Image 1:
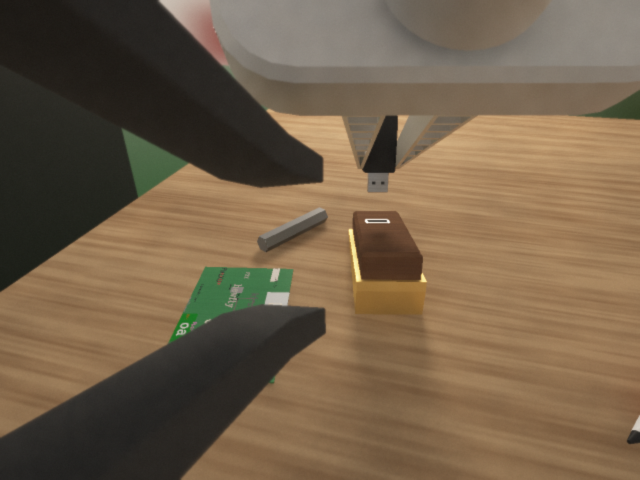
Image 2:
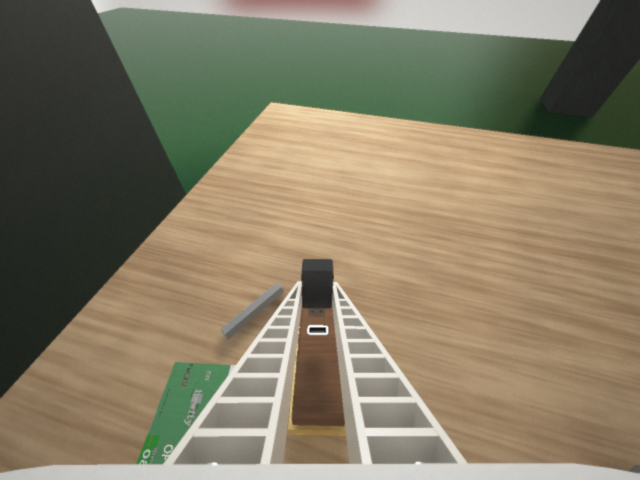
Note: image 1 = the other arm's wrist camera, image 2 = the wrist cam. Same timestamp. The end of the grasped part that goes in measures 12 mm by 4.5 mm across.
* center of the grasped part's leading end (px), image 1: (377, 191)
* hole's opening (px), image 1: (377, 221)
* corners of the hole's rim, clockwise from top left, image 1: (366, 220), (386, 220), (388, 222), (367, 222)
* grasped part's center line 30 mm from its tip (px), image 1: (379, 140)
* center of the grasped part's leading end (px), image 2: (316, 314)
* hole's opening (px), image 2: (317, 330)
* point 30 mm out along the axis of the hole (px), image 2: (318, 303)
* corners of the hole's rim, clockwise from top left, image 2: (309, 326), (326, 327), (326, 333), (308, 332)
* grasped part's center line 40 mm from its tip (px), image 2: (317, 270)
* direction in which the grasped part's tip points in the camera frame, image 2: [-0.02, 0.80, 0.60]
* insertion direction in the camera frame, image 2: [-0.01, 0.78, 0.63]
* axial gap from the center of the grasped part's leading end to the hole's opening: 18.5 mm
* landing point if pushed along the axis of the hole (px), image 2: (316, 329)
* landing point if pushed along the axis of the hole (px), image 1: (375, 221)
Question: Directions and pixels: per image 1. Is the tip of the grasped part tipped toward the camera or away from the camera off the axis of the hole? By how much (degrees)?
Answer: toward, 2°
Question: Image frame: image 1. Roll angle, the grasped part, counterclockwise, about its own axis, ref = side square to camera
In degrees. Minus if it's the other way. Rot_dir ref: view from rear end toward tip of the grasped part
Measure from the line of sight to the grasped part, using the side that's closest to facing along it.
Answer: 8
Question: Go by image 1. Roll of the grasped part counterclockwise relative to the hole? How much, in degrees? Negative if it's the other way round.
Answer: 1
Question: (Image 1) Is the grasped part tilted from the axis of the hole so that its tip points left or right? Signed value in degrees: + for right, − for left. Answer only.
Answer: 0
